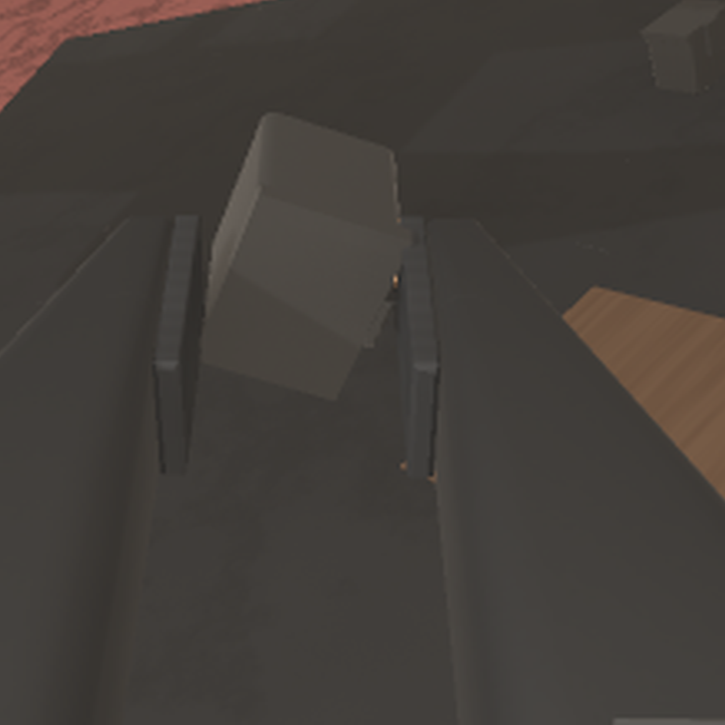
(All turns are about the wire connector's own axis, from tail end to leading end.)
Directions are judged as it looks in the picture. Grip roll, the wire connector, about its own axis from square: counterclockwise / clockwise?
Clockwise
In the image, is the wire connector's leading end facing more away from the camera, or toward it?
Away
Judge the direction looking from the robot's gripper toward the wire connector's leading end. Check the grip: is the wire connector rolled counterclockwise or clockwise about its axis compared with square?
Clockwise
